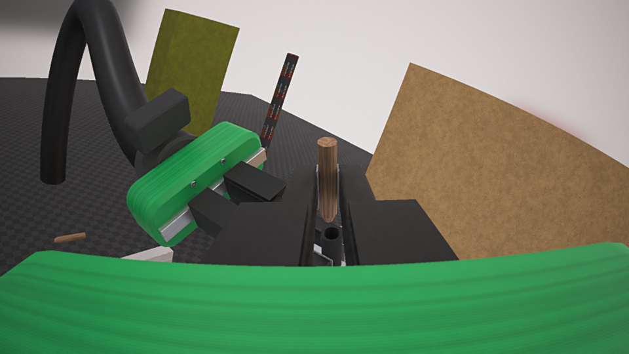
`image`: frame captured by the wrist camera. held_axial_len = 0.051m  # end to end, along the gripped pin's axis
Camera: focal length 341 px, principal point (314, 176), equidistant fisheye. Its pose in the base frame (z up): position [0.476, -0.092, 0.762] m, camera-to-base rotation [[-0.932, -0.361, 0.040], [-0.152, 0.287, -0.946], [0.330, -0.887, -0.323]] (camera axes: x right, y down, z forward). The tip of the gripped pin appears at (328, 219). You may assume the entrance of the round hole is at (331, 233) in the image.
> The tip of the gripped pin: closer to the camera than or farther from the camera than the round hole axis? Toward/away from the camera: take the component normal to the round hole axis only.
closer
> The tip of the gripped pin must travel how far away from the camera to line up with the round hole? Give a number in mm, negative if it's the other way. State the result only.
4.3
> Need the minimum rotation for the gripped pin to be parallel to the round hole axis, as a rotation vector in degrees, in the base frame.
[-6, -1, 2]
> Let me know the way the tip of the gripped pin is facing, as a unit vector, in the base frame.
[-0.30, -0.34, -0.89]
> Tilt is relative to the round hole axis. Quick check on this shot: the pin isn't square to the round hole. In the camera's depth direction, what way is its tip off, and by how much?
Toward the camera, 6.1°
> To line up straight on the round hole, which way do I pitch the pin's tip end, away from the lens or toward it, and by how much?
Away from the lens, 6.1°
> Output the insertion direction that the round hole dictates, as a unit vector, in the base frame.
[-0.28, -0.44, -0.86]
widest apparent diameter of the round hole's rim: 16 px
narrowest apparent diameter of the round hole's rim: 12 px
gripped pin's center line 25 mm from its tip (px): (327, 185)
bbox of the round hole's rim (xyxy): [323, 227, 339, 239]
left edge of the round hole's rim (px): (323, 233)
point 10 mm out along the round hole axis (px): (331, 223)
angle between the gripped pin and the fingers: 68.7°
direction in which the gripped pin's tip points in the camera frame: [0.04, 0.80, 0.60]
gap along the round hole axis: 18.4 mm
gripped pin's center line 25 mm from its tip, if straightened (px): (327, 188)
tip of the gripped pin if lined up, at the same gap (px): (331, 213)
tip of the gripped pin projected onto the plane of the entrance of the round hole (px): (328, 238)
